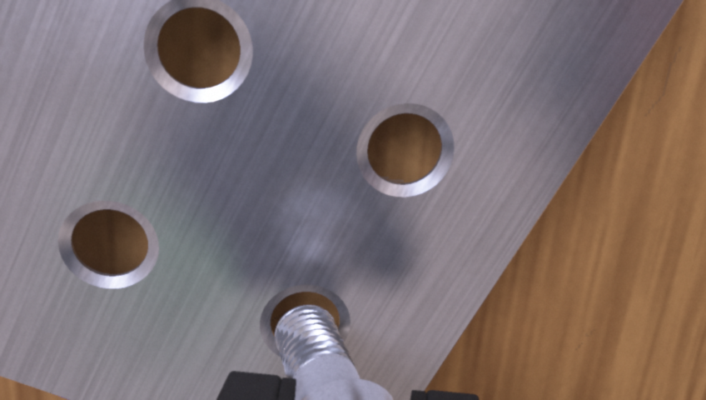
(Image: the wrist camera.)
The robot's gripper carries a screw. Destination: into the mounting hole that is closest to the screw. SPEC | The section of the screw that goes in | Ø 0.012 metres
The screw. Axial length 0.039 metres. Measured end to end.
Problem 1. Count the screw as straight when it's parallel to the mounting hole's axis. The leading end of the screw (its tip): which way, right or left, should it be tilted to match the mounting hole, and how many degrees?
Right, 10°

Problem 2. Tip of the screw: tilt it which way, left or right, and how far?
10° to the right
